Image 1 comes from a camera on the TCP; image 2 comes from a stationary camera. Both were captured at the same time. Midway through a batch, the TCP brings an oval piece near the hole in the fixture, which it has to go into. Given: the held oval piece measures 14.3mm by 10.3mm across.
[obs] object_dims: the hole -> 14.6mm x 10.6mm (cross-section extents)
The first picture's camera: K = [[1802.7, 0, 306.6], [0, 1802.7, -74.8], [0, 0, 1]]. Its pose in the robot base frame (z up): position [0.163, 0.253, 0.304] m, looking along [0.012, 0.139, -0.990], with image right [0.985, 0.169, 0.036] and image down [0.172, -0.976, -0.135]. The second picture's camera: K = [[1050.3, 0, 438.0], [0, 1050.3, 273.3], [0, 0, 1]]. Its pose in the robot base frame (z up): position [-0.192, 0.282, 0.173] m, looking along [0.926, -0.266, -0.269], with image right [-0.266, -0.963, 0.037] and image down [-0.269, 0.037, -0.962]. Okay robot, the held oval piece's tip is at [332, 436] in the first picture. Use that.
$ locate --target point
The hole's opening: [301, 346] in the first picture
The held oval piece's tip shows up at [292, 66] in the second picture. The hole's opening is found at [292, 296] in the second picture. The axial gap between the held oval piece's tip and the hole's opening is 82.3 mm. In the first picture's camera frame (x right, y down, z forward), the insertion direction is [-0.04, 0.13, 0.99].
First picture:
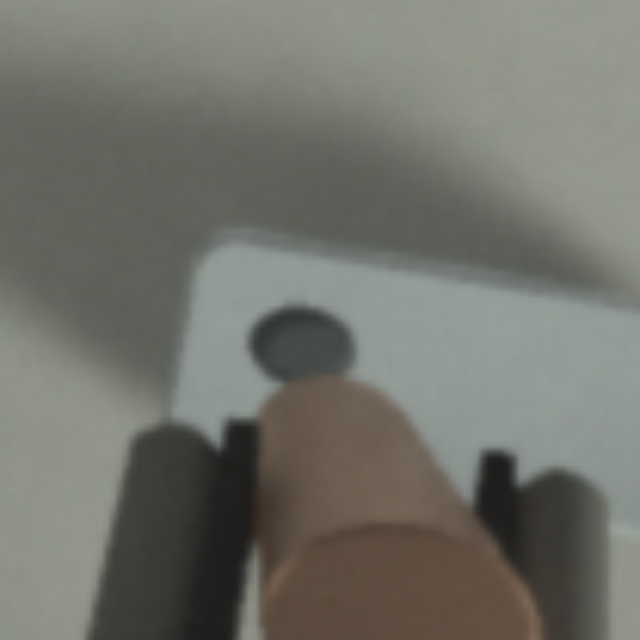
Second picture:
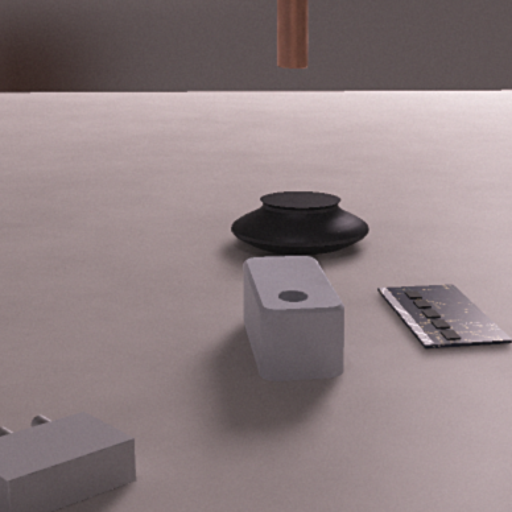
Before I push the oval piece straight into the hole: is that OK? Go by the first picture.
No. Turn the oval piece 2.7° clockwise, as seen from its rear end. Then slide it straight in.
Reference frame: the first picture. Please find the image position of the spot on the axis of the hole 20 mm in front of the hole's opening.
[306, 362]
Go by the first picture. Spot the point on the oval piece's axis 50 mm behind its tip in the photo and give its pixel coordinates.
[375, 558]
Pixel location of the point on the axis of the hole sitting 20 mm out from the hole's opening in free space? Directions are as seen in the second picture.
[292, 242]
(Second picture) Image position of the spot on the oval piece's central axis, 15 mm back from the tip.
[292, 22]
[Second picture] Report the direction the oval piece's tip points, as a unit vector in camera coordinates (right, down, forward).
[-0.04, 0.96, 0.27]
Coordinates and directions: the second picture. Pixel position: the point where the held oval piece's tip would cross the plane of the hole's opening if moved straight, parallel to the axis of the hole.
[292, 296]
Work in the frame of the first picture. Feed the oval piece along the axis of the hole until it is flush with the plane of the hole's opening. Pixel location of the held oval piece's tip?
[301, 345]
